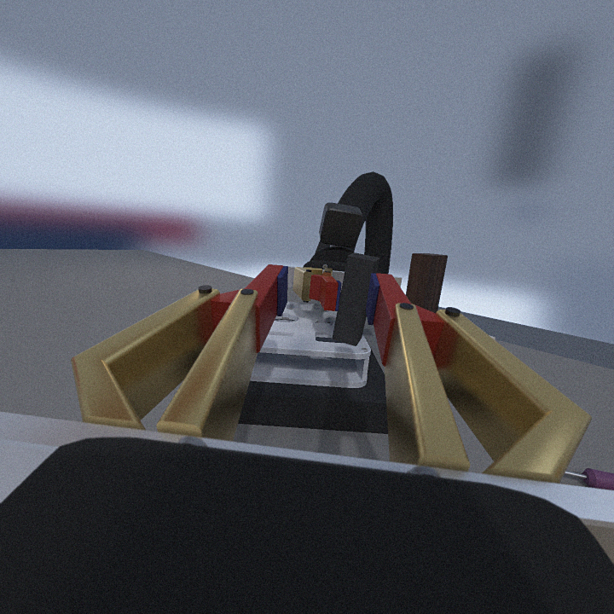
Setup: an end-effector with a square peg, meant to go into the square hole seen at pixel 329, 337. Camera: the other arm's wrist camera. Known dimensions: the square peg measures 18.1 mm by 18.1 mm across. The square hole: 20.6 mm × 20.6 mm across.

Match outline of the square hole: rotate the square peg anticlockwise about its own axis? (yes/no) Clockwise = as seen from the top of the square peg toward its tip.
yes

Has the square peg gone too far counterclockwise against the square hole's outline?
No

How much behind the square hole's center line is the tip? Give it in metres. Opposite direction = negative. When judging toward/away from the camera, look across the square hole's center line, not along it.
-0.002

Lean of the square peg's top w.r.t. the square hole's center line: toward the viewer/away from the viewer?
toward

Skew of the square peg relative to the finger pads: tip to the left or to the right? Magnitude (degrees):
left, 2 deg

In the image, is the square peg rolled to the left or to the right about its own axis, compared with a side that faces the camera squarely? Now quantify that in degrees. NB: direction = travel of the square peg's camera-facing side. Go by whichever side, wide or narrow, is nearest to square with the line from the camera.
left, 11 deg

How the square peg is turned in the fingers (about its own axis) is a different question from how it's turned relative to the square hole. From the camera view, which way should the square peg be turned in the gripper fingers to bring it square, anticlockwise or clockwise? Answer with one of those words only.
anticlockwise

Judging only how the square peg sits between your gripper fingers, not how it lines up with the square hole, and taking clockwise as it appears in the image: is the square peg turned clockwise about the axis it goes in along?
Yes

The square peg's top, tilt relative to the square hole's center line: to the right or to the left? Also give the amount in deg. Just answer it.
right, 5 deg

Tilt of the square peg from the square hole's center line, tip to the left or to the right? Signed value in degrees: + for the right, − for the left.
-5

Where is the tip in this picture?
[347, 337]

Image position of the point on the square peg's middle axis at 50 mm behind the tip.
[361, 270]

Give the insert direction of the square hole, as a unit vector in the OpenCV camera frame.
[-0.07, 0.97, 0.25]

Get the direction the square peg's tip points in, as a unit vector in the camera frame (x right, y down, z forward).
[-0.14, 0.93, 0.35]

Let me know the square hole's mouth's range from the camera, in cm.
21.9 cm

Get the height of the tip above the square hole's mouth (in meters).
0.002 m

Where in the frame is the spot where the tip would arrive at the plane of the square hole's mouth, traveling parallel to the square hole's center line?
[346, 340]
